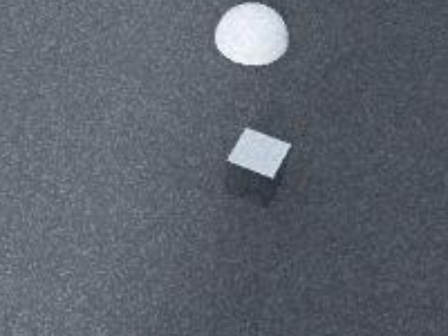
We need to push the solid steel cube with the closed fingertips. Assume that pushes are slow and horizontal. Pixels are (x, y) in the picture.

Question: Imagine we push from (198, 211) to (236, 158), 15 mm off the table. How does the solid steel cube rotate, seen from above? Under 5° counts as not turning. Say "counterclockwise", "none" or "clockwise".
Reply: clockwise
